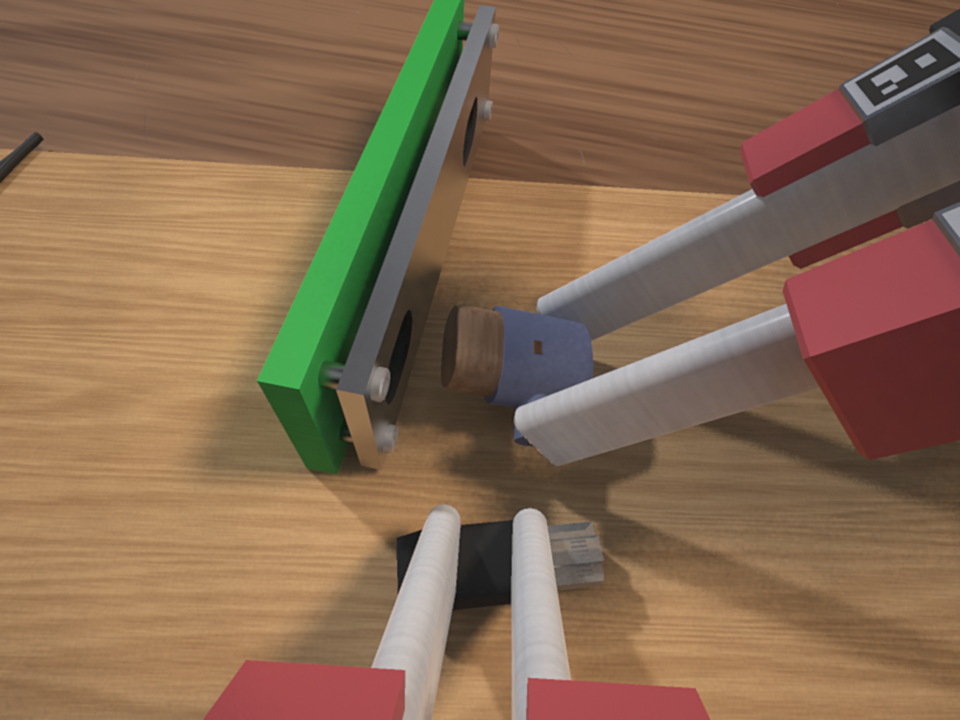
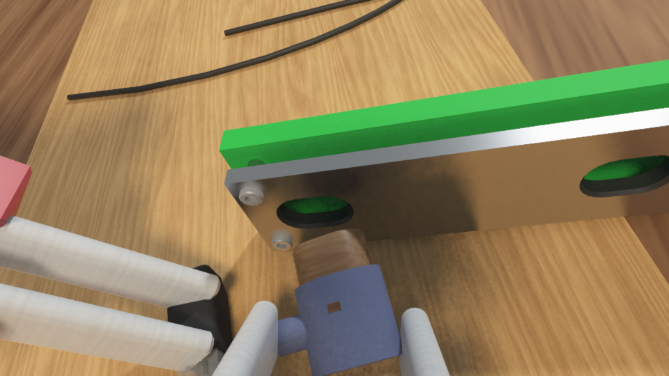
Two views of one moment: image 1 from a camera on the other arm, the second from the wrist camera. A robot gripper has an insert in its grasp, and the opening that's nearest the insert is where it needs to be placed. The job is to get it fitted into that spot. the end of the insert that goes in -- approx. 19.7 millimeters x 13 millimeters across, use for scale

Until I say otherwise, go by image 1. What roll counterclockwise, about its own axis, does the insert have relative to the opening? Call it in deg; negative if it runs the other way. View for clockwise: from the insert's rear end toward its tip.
+8

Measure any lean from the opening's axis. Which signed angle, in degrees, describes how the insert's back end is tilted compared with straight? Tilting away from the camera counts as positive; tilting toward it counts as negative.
+21°

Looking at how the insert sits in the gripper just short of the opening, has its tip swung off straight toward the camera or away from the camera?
Its tip has swung 21° toward the camera.

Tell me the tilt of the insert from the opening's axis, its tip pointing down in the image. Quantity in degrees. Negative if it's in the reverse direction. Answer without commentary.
+1

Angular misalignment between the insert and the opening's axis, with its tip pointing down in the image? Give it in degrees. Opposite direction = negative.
+1

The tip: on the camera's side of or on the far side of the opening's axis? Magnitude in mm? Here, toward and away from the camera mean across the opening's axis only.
1.3 mm to the far side

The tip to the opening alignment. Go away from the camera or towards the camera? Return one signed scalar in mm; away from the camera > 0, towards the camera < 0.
-1.3

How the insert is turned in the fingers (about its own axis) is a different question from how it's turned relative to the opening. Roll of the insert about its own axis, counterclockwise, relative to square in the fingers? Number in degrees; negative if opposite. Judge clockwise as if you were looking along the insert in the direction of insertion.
+18

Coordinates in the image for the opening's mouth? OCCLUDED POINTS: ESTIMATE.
[399, 356]

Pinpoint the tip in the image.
[449, 346]

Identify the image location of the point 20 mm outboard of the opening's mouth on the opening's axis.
[489, 373]

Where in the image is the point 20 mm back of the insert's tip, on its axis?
[532, 360]

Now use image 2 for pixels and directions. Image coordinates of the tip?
[327, 241]

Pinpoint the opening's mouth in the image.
[314, 213]

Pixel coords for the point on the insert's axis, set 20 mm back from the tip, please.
[346, 317]

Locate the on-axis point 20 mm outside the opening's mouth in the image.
[310, 278]

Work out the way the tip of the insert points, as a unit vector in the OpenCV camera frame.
[-0.24, -0.89, 0.38]

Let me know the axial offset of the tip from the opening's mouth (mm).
10.2

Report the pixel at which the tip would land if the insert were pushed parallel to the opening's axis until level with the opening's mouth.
[328, 209]

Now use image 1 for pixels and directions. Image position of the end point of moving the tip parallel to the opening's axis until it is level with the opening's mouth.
[404, 337]
